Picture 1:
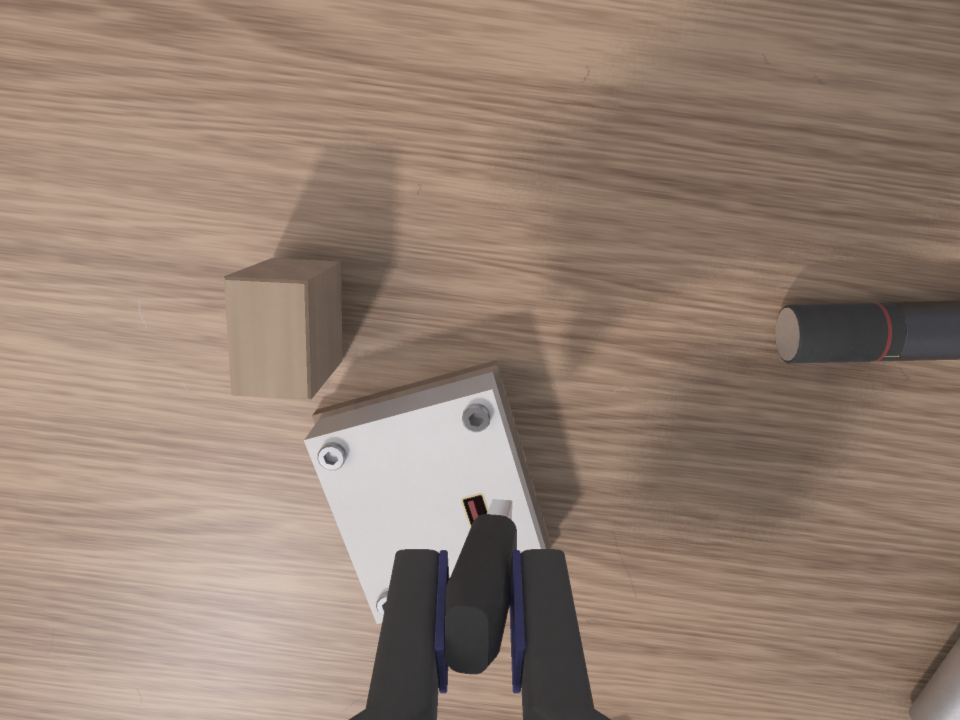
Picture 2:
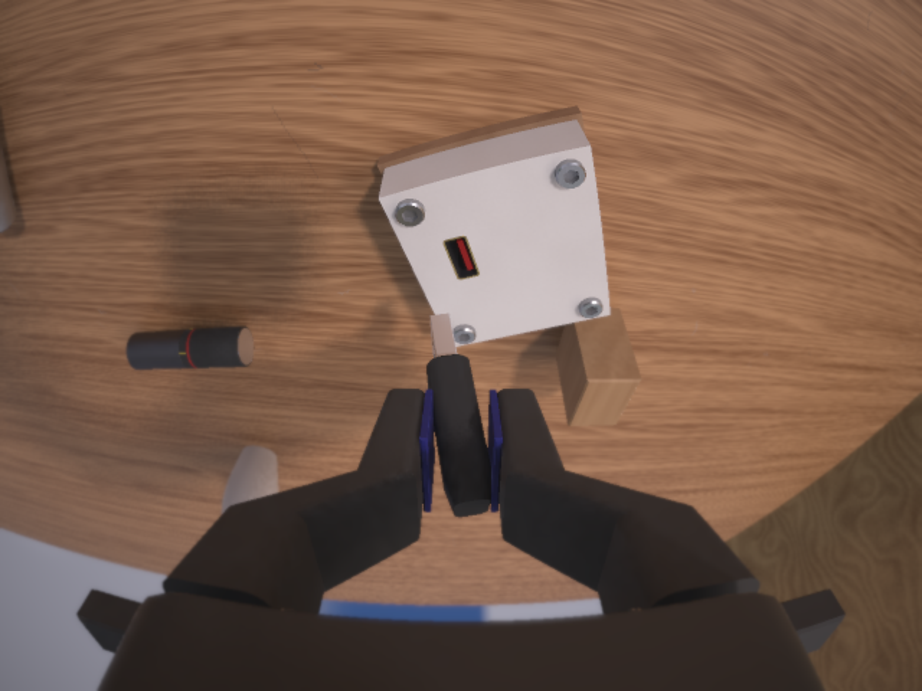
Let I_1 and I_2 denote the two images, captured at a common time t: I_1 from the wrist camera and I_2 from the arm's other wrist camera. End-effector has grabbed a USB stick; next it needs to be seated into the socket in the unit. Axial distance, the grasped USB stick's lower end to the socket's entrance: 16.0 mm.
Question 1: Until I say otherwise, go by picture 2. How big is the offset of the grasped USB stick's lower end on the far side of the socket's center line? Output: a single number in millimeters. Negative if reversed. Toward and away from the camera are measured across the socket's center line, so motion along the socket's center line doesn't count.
7.9
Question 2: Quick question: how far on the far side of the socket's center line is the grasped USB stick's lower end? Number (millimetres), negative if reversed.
7.9
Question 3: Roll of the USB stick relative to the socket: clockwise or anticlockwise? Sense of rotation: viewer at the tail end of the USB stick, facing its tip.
clockwise
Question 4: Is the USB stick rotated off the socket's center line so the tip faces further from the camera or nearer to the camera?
nearer
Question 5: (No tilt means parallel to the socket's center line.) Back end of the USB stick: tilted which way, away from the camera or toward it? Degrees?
Away from the camera, 6°
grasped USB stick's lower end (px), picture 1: x=501, y=524
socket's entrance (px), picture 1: x=479, y=518
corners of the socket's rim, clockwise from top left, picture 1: x=462, y=499, x=481, y=494, x=495, y=537, x=476, y=542
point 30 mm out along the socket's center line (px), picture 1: x=475, y=595
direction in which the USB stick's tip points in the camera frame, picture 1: [0.16, -0.17, 0.97]
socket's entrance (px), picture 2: x=461, y=258
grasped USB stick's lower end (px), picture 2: x=440, y=329
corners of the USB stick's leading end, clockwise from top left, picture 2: x=429, y=314, x=449, y=312, x=449, y=342, x=431, y=344
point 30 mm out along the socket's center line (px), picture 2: x=465, y=354
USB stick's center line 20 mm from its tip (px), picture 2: x=453, y=405
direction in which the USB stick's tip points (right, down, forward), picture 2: [-0.16, -0.82, 0.55]
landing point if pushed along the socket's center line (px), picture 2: x=440, y=282
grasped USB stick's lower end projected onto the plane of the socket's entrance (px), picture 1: x=501, y=490
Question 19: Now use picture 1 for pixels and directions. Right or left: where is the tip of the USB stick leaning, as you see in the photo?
right
